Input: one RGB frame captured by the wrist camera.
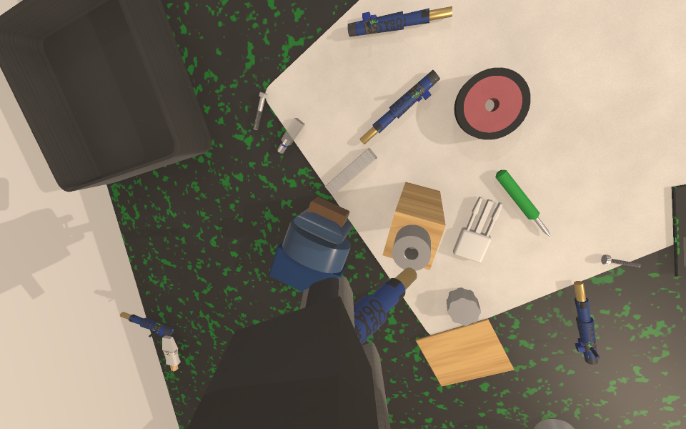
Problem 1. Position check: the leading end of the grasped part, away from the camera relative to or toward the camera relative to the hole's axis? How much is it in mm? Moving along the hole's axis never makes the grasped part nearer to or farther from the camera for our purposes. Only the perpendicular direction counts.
Toward, 4.0 mm

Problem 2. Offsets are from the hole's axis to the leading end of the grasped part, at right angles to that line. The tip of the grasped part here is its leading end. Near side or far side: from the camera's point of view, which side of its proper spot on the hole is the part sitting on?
Near side

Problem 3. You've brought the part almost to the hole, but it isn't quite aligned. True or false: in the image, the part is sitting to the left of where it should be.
False

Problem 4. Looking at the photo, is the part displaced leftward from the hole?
No

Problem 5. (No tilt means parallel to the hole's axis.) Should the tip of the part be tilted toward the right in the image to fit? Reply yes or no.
no

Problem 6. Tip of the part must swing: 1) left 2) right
1

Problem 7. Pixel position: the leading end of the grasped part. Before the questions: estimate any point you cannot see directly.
(410, 274)

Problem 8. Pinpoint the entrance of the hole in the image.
(411, 253)

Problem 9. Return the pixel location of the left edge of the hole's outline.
(404, 252)

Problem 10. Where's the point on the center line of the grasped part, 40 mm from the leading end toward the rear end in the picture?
(358, 323)

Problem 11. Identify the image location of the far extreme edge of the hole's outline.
(410, 259)

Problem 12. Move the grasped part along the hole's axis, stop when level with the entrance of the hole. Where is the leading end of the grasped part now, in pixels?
(413, 246)

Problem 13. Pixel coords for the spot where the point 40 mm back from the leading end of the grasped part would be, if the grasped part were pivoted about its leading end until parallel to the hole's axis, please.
(403, 338)
